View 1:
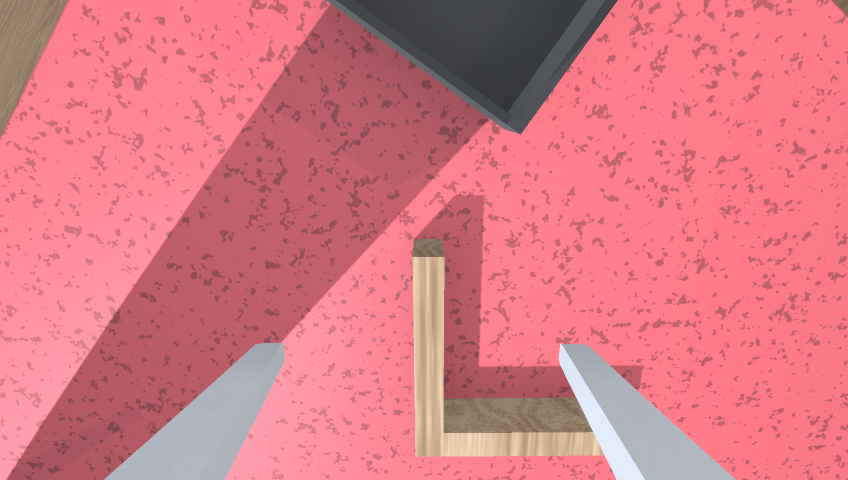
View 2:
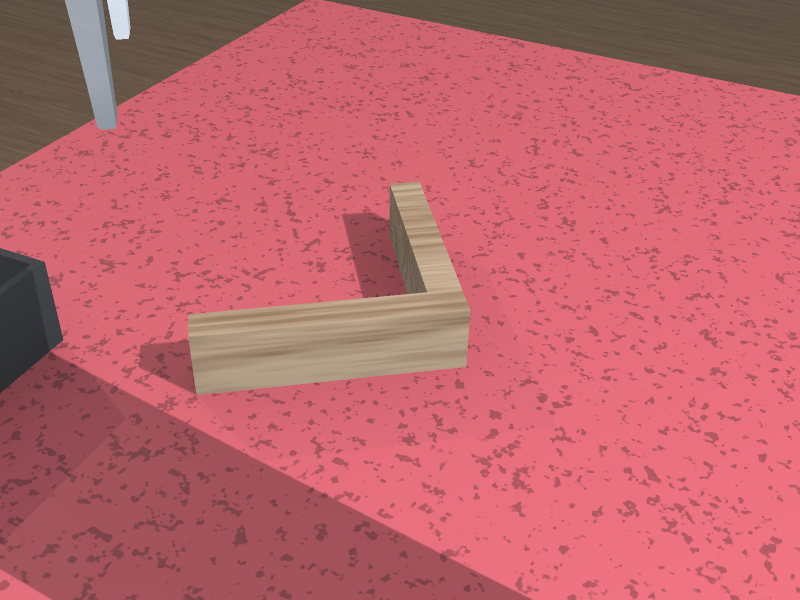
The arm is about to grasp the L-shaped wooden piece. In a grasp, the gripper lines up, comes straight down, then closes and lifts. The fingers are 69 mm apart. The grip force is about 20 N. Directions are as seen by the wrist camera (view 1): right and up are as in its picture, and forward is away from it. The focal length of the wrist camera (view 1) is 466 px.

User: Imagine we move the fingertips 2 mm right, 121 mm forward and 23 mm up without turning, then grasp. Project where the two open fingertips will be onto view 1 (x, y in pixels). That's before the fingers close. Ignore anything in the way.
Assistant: [359, 248] and [495, 249]

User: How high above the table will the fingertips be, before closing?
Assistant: 19 mm

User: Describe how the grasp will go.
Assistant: It's held firmly, and lifts cleanly.
